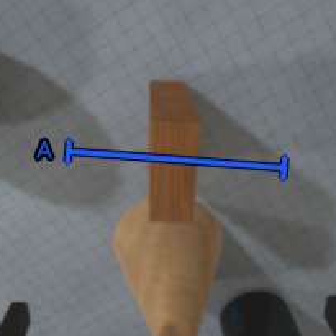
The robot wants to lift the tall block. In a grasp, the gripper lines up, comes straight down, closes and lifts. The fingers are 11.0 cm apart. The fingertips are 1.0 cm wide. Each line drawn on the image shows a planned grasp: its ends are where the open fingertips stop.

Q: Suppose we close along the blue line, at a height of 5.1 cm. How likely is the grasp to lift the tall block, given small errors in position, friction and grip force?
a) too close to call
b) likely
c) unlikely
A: b
